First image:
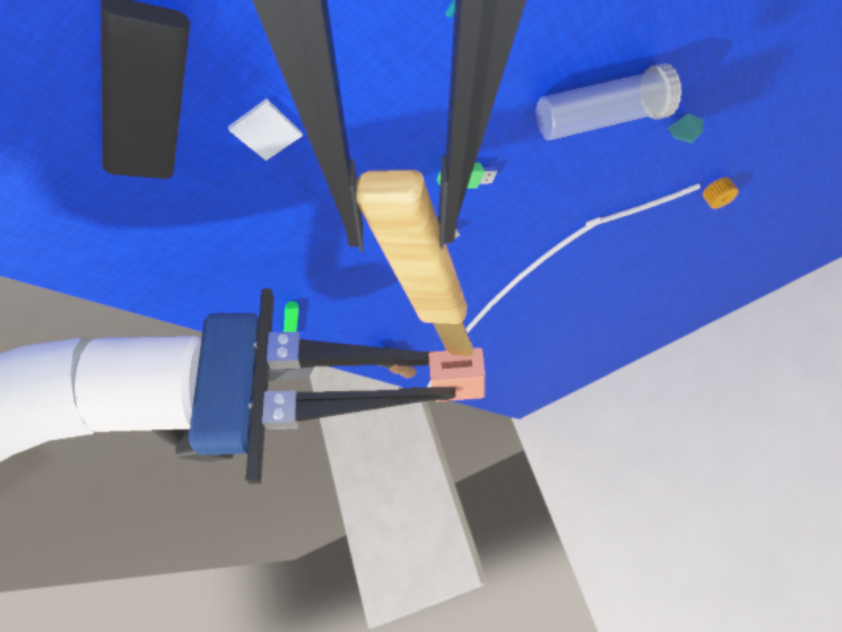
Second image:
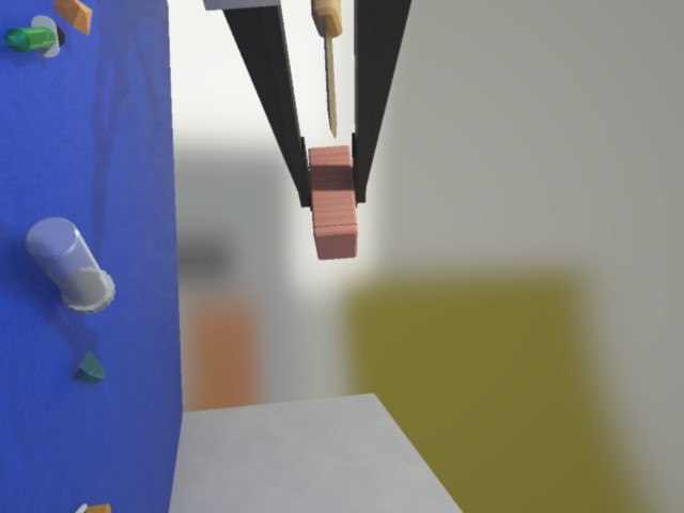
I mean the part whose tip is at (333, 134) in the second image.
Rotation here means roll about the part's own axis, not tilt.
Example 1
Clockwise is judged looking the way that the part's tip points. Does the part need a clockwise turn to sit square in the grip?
no
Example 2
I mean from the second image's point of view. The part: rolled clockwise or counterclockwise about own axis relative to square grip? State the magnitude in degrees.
counterclockwise, 11 degrees
